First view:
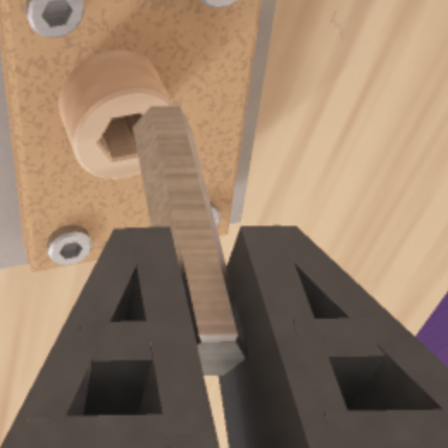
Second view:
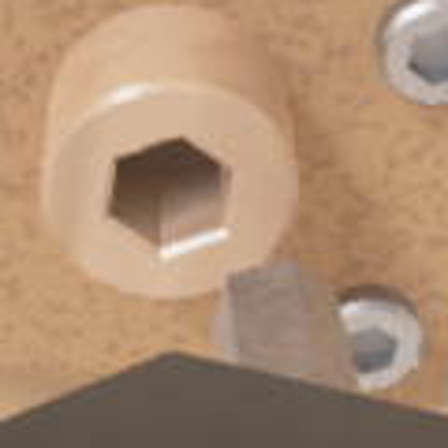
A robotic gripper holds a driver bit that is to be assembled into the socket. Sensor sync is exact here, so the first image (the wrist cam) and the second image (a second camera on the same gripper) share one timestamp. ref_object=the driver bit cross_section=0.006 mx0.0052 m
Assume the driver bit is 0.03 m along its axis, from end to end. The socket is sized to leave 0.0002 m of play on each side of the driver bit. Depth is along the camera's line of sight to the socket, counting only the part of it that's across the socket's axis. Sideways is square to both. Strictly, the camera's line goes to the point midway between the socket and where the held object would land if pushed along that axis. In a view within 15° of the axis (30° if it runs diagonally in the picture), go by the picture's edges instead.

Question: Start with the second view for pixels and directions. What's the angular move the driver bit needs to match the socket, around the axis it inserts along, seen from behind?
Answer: 5 degrees counterclockwise

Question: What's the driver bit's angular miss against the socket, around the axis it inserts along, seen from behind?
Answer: 5 degrees clockwise

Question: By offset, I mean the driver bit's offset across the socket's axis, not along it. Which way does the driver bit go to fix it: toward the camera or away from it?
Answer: Toward the camera, 3.1 mm.

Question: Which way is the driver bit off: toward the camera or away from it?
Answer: Away from the camera, 3.1 mm.

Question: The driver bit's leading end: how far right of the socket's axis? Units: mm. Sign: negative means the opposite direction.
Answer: +4.4

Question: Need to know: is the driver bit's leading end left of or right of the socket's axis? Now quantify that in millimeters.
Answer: Right, 4.4 mm

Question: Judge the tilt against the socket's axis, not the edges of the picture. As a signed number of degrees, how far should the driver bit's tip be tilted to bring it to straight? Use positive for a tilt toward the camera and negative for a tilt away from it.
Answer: +9°

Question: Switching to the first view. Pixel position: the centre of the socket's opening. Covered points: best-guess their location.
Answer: [127, 137]

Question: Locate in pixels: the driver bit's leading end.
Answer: [161, 125]

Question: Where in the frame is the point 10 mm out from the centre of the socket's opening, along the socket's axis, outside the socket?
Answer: [152, 195]

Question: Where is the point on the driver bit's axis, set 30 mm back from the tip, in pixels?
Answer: [212, 355]

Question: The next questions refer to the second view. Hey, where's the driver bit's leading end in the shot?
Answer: [273, 311]

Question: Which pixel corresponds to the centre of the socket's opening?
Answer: [170, 197]

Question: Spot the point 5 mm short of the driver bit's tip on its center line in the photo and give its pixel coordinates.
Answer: [282, 366]

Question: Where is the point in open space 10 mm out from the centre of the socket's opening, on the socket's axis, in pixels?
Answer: [173, 326]

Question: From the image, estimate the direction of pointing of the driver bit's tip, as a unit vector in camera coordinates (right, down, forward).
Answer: [-0.09, -0.30, 0.95]

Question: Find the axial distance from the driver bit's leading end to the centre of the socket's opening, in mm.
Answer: 5.3 mm

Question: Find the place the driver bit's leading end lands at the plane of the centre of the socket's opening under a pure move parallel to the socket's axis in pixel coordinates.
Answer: [266, 246]

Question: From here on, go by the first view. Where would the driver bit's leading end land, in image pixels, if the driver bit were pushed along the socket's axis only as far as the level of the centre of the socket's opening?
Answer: [147, 96]

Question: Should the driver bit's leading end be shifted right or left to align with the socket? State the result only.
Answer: Left

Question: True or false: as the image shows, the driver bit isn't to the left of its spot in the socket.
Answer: True
